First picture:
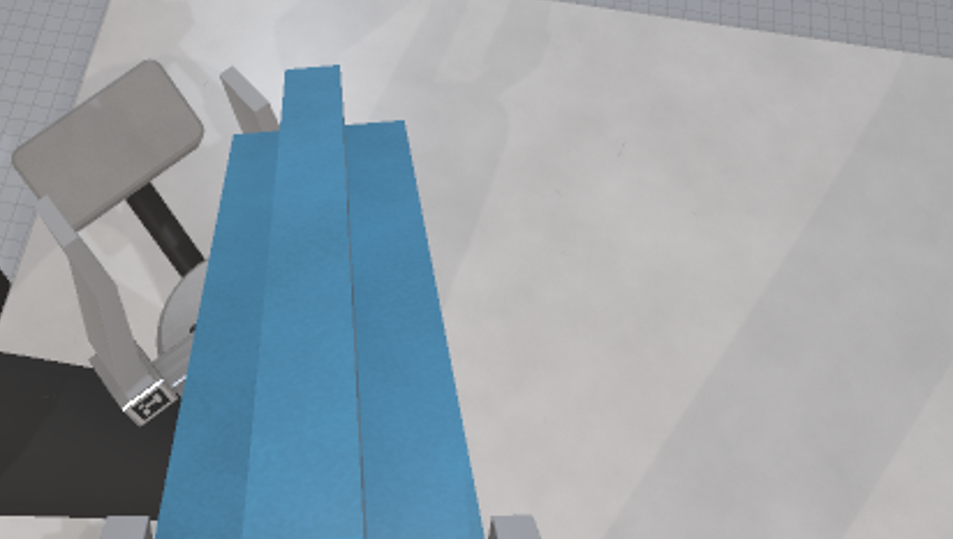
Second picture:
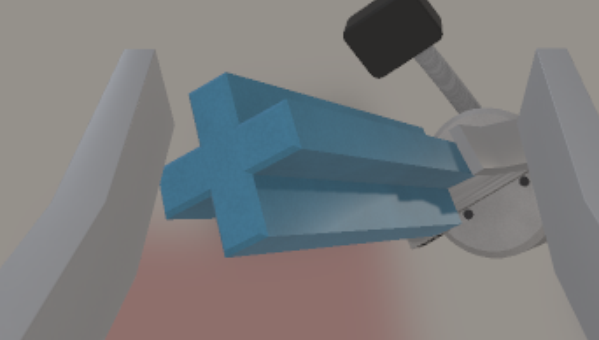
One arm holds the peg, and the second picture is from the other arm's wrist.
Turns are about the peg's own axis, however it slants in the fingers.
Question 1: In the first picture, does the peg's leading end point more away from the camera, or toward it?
away
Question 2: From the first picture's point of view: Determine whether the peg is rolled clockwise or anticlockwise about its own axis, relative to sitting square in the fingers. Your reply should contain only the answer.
anticlockwise
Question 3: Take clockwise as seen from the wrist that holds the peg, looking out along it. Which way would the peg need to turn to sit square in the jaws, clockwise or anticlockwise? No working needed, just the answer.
clockwise
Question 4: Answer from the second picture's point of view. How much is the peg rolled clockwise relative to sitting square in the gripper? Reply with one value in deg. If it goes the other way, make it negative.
+5
